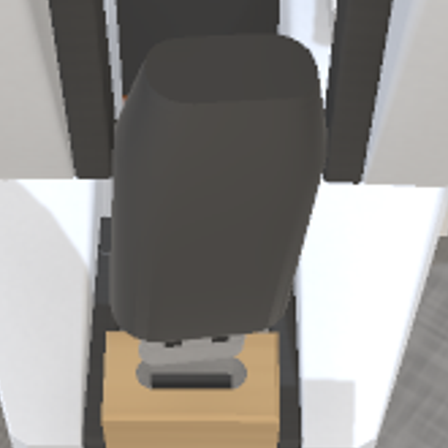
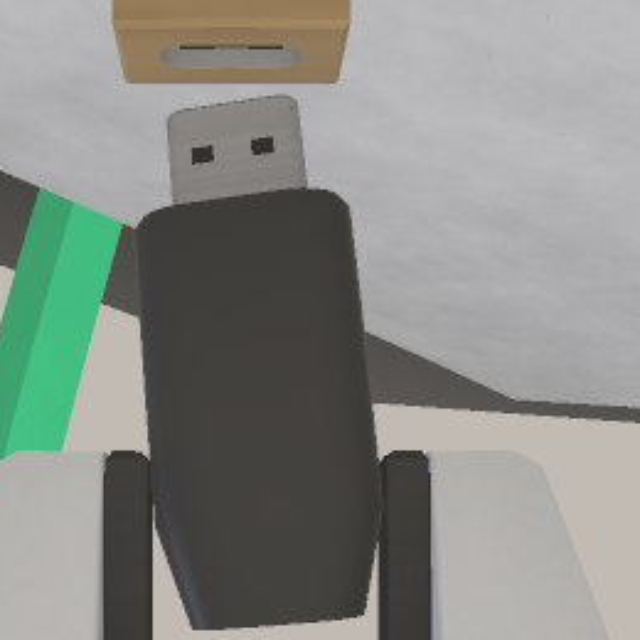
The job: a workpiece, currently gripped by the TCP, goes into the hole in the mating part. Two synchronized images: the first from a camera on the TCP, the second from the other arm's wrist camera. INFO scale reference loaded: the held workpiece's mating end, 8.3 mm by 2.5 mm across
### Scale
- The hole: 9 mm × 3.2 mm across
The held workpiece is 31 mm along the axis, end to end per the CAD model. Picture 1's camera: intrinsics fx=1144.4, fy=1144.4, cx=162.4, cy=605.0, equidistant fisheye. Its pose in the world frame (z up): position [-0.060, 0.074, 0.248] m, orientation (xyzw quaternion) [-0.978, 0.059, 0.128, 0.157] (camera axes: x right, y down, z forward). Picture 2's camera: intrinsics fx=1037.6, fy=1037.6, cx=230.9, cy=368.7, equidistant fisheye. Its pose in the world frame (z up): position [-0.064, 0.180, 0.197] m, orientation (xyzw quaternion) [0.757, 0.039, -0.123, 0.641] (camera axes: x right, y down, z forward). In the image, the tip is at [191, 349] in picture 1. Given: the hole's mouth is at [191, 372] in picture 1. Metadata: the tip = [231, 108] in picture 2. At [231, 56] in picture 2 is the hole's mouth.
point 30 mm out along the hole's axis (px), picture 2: [231, 542]
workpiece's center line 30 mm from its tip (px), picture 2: [276, 604]
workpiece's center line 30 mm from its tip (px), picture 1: [230, 79]

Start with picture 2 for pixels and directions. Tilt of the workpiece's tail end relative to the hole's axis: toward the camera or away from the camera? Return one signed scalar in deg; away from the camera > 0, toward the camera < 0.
0

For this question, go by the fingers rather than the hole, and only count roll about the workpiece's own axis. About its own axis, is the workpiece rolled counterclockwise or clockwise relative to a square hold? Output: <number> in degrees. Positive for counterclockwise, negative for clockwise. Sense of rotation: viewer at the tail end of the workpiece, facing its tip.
11

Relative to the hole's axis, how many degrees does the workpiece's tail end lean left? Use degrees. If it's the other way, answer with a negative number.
-5

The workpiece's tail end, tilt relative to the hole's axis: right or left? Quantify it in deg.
right, 5°
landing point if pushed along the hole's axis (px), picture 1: [191, 372]
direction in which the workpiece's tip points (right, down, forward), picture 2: [-0.09, -0.98, 0.18]
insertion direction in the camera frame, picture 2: [0.00, -0.98, 0.18]

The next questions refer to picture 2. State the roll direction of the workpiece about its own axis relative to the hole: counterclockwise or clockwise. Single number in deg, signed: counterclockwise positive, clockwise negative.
10

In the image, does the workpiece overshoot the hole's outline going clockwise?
No.
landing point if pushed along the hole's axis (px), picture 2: [231, 56]
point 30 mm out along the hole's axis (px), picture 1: [185, 120]
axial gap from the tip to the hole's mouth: 4 mm
